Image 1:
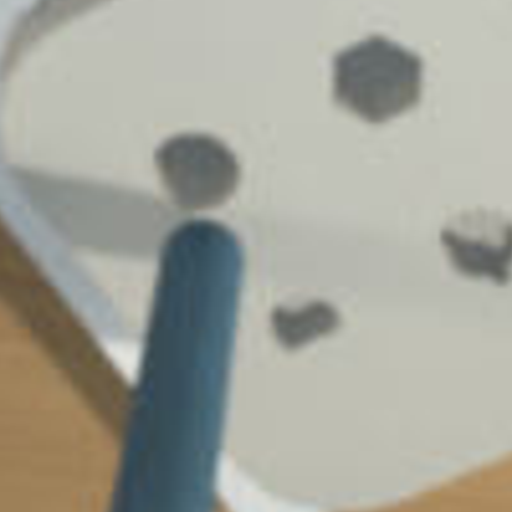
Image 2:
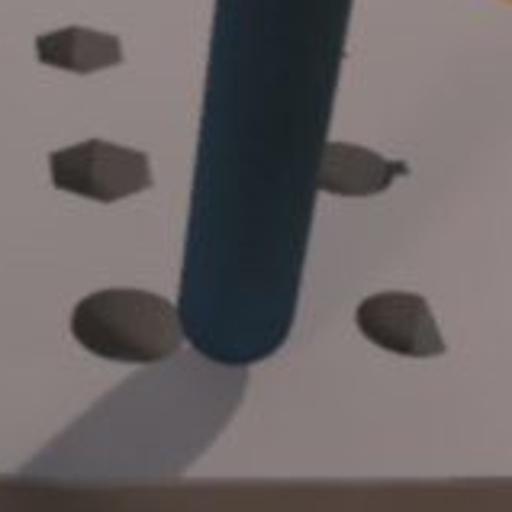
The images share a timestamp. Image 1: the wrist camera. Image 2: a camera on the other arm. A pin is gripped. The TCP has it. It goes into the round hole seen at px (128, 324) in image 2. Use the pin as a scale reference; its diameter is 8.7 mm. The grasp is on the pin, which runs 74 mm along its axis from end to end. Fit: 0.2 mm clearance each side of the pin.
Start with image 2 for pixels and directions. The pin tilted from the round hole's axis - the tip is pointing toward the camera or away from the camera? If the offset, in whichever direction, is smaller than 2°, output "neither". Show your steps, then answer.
If it were straight, the pin would be seen about 49° from end-on
It's seen about 49° from end-on
Its tail end leans 49 - 49 = 0°
Answer: neither

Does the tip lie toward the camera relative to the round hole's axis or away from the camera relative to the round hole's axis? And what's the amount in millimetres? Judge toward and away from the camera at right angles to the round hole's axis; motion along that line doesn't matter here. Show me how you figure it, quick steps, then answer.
Image 2: tip at (229,350), round hole at (128,324)
Image 1: tip at (206,238), round hole at (194,171)
Let g be the gap along the axis, d the offset away from image 2's camera, and s the offset to the right in image 2
s ≈ 7.8 mm
In image 2 it looks -1.1 mm out along the axis: 0.76 g + 0.64 d - 0.03 s = -1.1
In image 1 it looks 2.4 mm across the axis (right is positive): 0.88 d + 0.48 s = 2.4
Solving: g = 0.1 mm, d = -1.5 mm
Answer: 1.5 mm toward

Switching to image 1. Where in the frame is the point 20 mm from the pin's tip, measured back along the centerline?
(187,351)

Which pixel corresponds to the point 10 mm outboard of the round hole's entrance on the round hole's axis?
(185,223)

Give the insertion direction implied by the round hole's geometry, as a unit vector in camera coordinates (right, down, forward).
[0.01, -0.51, 0.86]

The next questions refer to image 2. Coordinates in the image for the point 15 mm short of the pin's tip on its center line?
(253,190)

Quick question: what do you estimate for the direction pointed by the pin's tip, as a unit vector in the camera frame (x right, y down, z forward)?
[0.01, 0.81, 0.58]

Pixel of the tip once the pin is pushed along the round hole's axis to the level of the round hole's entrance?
(228,351)

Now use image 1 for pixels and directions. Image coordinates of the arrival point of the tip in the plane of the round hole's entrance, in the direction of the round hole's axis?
(206,238)
